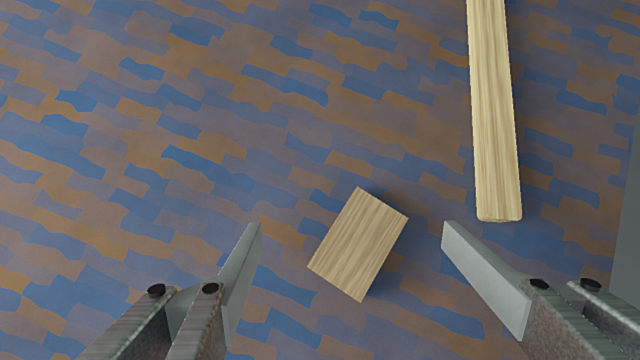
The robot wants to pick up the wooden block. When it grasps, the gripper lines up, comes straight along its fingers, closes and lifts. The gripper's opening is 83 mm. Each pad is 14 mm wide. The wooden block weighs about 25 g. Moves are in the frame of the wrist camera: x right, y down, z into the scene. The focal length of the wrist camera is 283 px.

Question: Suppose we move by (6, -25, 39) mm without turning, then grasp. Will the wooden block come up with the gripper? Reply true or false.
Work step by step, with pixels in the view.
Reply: Open fingertips: (285, 180) and (424, 179)
Their height above the table: 31 mm
Way in: clear.
Between the pads: nothing. They close 16 mm to the side of it.
Answer: false

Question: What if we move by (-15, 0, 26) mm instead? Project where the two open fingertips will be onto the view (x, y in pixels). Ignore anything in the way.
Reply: (244, 226) and (395, 225)

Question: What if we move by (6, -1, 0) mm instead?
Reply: (274, 234) and (455, 232)
